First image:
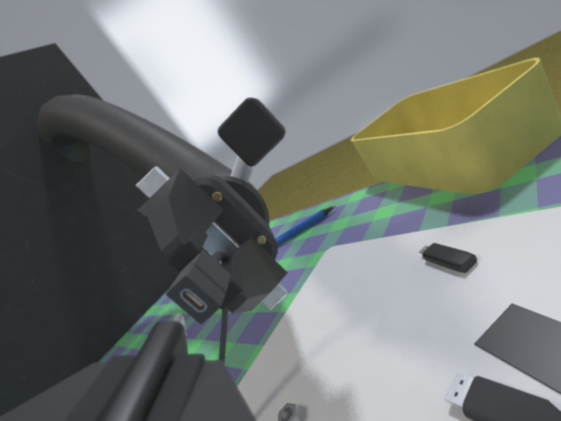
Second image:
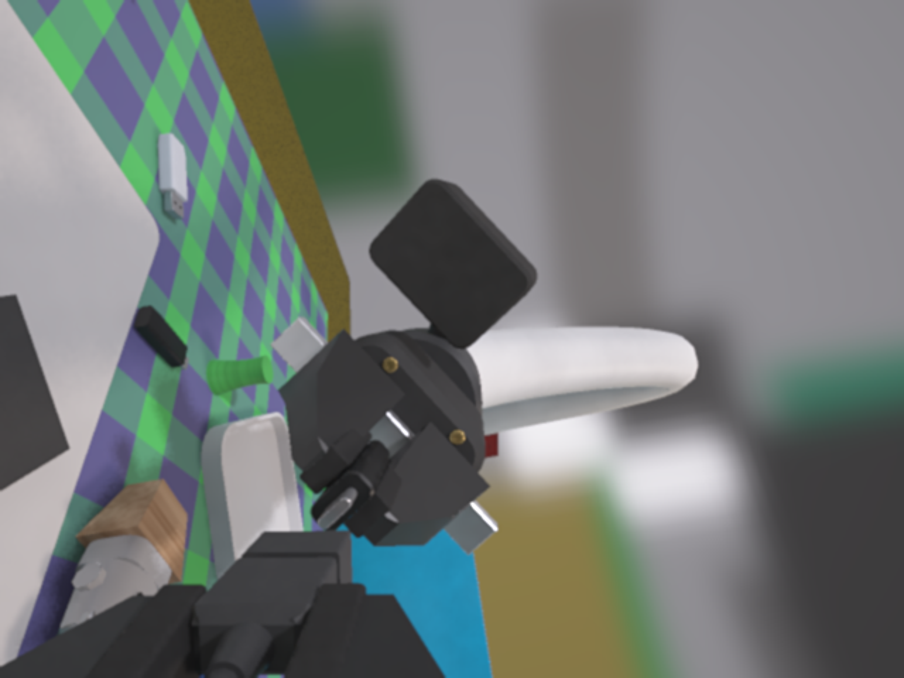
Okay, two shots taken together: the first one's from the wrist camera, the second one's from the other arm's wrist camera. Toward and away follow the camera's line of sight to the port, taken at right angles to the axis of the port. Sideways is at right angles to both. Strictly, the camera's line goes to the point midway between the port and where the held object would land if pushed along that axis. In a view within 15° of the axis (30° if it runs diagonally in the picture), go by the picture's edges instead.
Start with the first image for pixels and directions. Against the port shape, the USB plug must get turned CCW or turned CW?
CCW
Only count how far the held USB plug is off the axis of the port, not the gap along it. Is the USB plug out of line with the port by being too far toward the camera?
Yes
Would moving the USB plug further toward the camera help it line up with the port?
No
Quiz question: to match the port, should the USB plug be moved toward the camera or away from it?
Away from it
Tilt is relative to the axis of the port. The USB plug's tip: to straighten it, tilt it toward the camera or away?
Away, by 2°.
